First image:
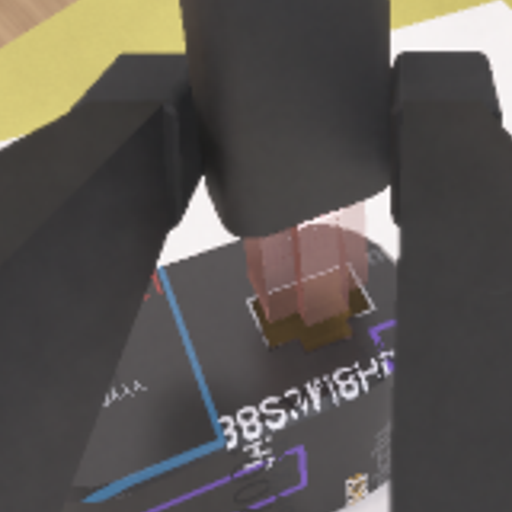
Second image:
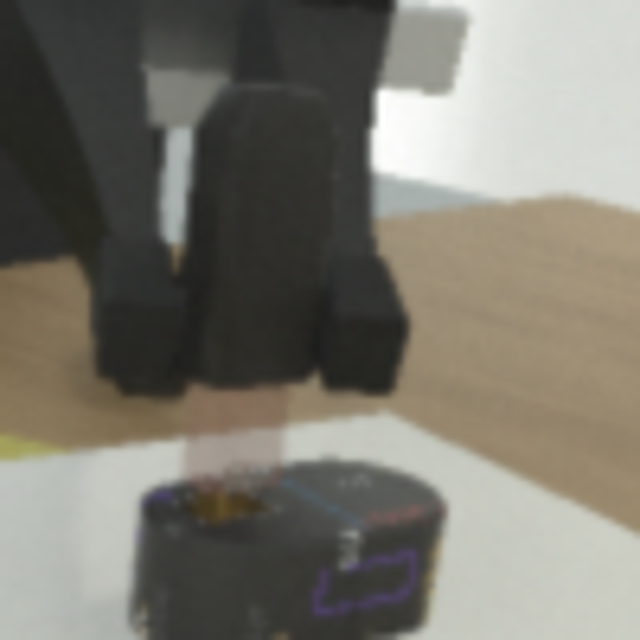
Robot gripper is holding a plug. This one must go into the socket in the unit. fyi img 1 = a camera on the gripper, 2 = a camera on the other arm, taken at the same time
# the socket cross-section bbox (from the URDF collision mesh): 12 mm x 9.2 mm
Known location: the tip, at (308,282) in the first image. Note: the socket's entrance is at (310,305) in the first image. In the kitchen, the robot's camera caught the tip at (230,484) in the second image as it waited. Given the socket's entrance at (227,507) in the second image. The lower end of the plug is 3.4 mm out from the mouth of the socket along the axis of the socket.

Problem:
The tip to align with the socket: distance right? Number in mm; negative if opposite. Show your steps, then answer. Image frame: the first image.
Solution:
Tip at (308,282), socket at (310,305)
Gap along the axis ≈ 3.4 mm
Pushed straight in, it lands at (310,304)
Its miss has a component of 0.4 px left
Scale that way ≈ 8.95 px/mm
Offset = 0.4 / 8.95 = 0.0 mm
=> 0.0
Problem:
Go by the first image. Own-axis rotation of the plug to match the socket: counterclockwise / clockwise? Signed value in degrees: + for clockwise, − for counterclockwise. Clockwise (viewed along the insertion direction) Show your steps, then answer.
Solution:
Across its tip, its midline runs from (259,301) to (356,263)
Matched to the socket, that would run from (258,301) to (356,264)
So it's rolled about 1° counterclockwise
=> 1
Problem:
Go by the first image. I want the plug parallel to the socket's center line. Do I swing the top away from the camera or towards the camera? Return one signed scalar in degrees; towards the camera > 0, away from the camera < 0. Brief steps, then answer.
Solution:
If it were straight, the plug would be seen about 43° from end-on
It's seen about 41° from end-on
Its top leans 43 - 41 = 2° towards the camera, so its tip points away from the camera
=> -2
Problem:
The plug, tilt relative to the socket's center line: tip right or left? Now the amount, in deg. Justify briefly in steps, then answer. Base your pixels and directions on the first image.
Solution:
Tip at (308,282)
30 mm back along its center line: (290,67)
If it were straight, that would be at (291,60)
The difference has a component of 1.5 px left
At about 10.32 px/mm, that's 1.5 / 10.32 = 0.1 mm
Its top leans asin(0.1 / 30) = 0° that way
=> 0 degrees
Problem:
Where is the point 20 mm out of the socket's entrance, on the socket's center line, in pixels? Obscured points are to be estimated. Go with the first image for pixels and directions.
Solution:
(300,167)
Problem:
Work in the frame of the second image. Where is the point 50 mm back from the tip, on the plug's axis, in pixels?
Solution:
(270,111)
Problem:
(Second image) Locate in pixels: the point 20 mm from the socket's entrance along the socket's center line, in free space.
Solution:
(243,365)
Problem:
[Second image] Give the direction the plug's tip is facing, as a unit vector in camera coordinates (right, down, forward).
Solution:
[-0.10, 0.96, 0.28]
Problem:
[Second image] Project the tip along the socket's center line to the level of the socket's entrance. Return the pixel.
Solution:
(227,507)
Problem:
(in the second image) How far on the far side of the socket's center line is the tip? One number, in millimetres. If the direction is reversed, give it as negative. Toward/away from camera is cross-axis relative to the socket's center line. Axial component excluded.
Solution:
-0.1
